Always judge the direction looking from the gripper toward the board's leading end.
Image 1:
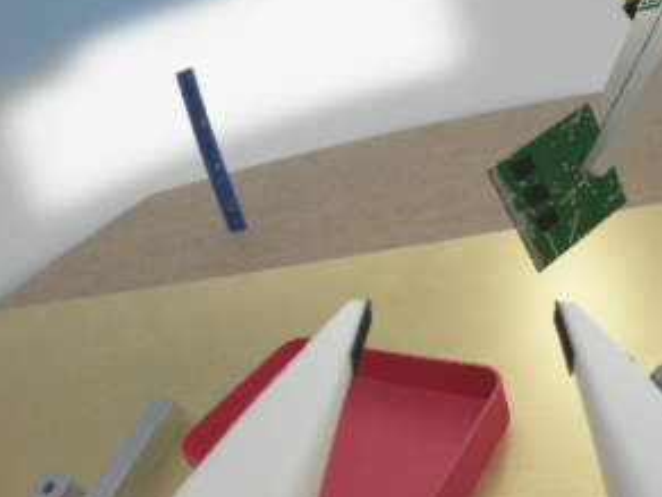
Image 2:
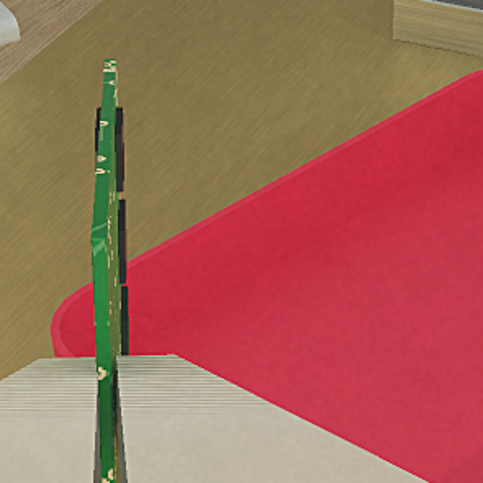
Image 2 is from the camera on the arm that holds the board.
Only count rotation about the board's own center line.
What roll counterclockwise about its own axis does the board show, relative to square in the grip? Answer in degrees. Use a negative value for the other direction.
+1
